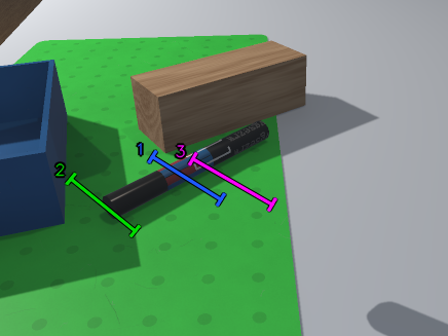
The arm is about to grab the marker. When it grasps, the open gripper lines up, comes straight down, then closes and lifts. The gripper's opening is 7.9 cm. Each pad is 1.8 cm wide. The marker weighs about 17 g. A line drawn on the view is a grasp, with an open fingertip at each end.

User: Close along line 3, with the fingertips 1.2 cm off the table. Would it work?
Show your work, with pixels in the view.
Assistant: Open fingertips: [192, 159] and [272, 204]
Way in: a finger hits the marker at [193, 152].
Answer: No.
